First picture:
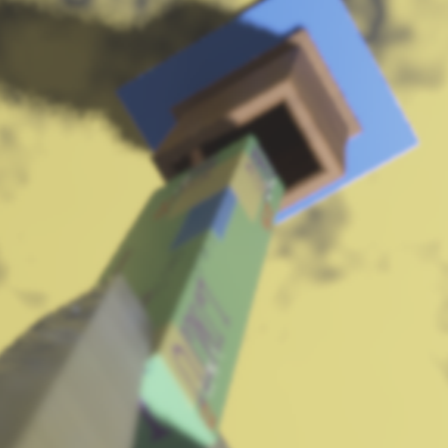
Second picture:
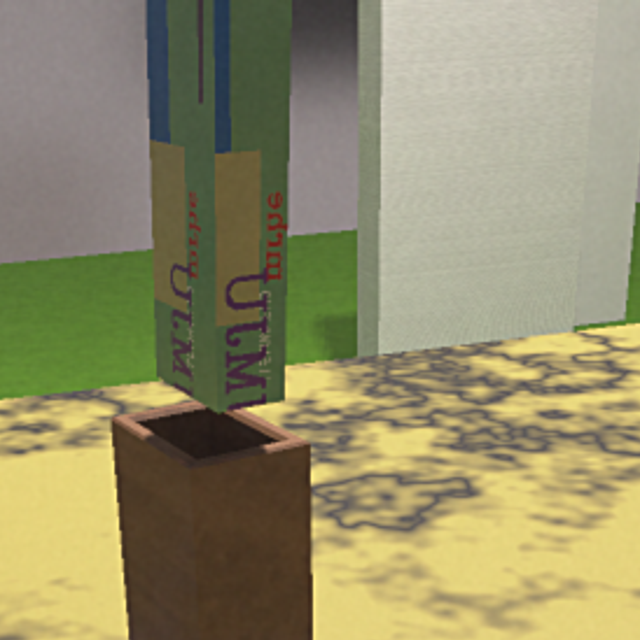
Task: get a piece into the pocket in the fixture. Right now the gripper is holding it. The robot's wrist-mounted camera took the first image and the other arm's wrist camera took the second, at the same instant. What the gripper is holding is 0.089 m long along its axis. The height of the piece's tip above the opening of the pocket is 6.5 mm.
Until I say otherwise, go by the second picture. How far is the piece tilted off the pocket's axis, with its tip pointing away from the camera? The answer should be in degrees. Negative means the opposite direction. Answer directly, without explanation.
1
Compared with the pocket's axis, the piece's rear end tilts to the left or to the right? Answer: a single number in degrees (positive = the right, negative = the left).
2
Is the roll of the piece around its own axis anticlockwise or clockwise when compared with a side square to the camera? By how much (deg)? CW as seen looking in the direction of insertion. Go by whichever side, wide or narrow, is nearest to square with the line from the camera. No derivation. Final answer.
anticlockwise, 28°
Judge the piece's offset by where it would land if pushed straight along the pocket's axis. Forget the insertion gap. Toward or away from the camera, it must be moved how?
Away from the camera
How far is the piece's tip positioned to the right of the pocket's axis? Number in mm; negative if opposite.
2
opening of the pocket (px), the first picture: (247, 167)
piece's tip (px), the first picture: (218, 190)
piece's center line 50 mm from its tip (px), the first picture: (169, 298)
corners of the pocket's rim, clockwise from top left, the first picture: (170, 165), (283, 100), (323, 170), (212, 233)
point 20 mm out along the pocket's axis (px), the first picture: (235, 196)
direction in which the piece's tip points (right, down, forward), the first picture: [0.06, -0.37, 0.93]
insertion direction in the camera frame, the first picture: [0.05, -0.33, 0.94]
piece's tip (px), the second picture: (218, 389)
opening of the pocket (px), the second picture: (206, 428)
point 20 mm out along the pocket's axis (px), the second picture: (198, 279)
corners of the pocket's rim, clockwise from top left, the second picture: (133, 417), (212, 402), (284, 439), (198, 457)
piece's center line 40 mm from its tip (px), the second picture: (216, 56)
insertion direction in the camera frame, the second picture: [0.05, 0.91, 0.41]
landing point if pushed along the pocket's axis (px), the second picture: (220, 436)
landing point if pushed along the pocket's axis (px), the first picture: (222, 181)
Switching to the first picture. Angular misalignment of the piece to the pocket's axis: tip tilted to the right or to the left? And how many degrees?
right, 1°
